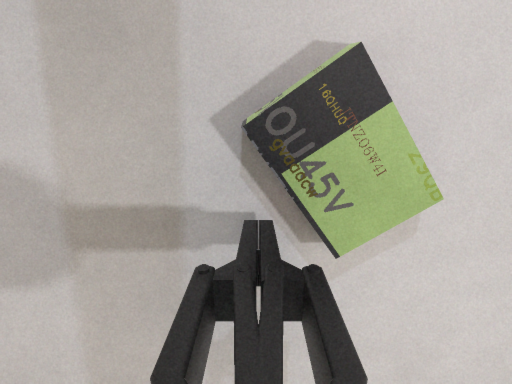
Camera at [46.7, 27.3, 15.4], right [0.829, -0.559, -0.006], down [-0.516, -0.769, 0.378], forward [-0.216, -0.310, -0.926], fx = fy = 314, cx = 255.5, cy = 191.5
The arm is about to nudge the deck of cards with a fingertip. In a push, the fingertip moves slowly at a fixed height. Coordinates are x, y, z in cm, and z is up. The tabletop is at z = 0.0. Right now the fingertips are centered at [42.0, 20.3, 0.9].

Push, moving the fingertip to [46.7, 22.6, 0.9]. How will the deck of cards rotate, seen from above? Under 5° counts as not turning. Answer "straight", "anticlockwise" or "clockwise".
clockwise

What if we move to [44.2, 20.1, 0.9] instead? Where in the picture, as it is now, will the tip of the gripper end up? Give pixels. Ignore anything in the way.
[295, 218]
